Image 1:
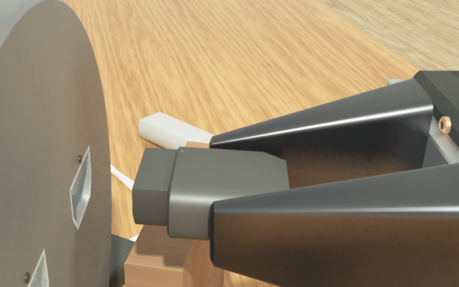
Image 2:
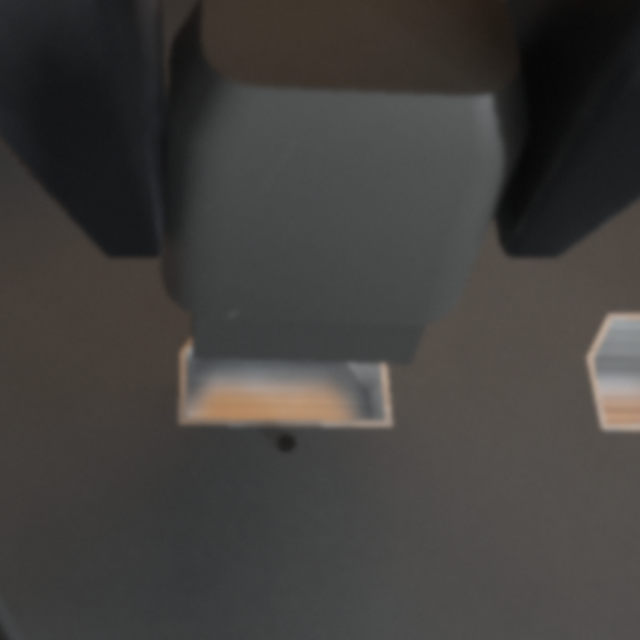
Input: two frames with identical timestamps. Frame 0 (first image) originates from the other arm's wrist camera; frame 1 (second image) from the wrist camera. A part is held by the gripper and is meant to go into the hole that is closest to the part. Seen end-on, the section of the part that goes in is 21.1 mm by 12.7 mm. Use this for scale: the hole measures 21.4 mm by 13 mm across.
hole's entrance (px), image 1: [82, 189]
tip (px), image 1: [139, 187]
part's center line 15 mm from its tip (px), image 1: [196, 191]
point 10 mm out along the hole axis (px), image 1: [120, 191]
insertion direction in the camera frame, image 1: [-1.00, -0.03, -0.03]
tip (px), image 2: [298, 306]
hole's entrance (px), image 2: [283, 365]
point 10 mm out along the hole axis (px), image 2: [290, 319]
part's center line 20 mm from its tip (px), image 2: [325, 182]
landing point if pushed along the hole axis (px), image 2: [287, 377]
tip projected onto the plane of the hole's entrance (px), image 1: [81, 186]
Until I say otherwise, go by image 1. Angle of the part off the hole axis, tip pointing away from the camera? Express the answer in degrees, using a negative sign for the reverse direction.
1
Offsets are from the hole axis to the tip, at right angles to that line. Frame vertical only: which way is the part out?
Toward the top
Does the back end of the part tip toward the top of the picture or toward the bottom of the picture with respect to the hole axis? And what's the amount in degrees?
2° down
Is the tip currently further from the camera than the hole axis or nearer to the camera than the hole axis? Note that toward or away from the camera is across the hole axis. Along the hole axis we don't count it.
nearer
